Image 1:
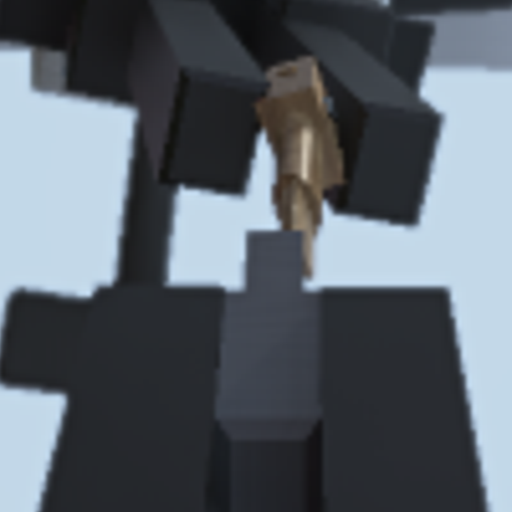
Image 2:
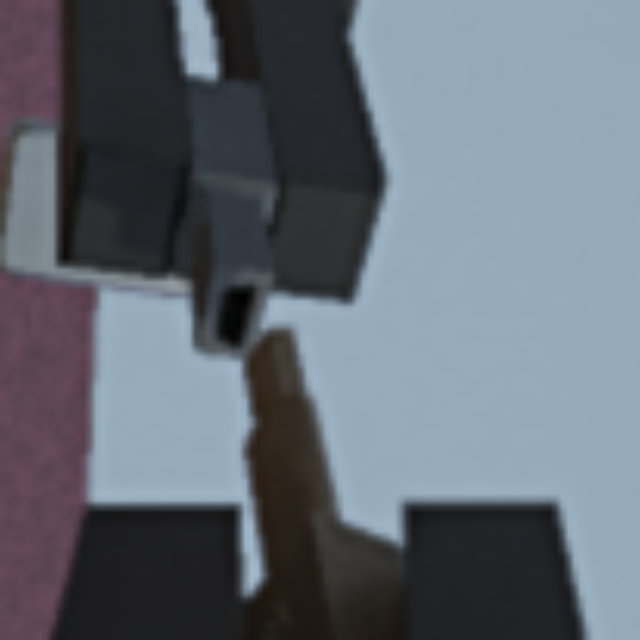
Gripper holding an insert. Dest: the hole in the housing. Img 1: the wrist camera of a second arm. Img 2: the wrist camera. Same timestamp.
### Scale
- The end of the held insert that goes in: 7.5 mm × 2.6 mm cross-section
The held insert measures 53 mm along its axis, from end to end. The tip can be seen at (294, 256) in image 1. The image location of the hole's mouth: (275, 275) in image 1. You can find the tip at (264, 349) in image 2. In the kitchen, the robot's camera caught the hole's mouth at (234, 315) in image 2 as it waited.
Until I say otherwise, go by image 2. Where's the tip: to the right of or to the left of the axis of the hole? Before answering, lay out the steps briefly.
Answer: Tip at (264, 349), hole at (234, 315)
Gap along the axis ≈ 8.6 mm
Pushed straight in, it lands at (257, 301)
Its miss has a component of 25.2 px to the right
Scale that way ≈ 9.62 px/mm
Offset = 25.2 / 9.62 = 2.6 mm
So: right
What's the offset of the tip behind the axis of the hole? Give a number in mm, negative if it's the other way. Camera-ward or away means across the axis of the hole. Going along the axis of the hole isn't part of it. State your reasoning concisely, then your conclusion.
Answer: Tip at (264, 349), hole at (234, 315)
Gap along the axis ≈ 8.6 mm
Pushed straight in, it lands at (257, 301)
Its miss has a component of 10.7 px toward the viewer
Scale that way ≈ 7.89 px/mm
Offset = 10.7 / 7.89 = 1.4 mm
So: -1.4
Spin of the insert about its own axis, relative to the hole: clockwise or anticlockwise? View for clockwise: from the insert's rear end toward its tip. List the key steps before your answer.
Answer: Across its tip, its midline runs from (253, 345) to (276, 354)
Matched to the hole, that would run from (252, 348) to (277, 351)
So it's rolled about 18° clockwise
So: clockwise
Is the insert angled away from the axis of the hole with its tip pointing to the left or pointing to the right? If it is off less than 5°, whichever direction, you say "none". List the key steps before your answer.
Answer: Tip at (264, 349)
30 mm back along its center line: (302, 547)
If it were straight, that would be at (293, 552)
The difference has a component of 8.7 px to the right
At about 11.47 px/mm, that's 8.7 / 11.47 = 0.8 mm
Its rear end leans asin(0.8 / 30) = 2° that way, so its tip points to the left
So: none
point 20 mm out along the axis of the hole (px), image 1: (277, 198)
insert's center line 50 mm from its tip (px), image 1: (302, 105)
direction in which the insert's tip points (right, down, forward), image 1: [-0.02, 0.42, -0.91]
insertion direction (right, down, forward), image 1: [0.00, 0.44, -0.90]
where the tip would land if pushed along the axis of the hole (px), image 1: (293, 292)
